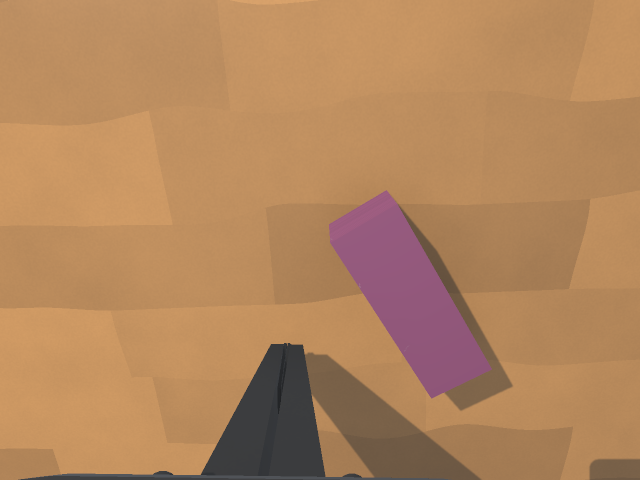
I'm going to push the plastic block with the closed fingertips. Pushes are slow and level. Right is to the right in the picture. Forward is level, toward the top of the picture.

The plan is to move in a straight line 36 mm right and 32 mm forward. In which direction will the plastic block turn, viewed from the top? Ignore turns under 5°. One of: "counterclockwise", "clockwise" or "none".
clockwise

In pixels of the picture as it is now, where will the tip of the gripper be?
[393, 271]

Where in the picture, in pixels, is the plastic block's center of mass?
[409, 295]

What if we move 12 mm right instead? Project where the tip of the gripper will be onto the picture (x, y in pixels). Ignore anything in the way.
[321, 354]

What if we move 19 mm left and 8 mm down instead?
[238, 341]

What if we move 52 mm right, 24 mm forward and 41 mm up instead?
[490, 369]

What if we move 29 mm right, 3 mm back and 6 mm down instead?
[367, 351]
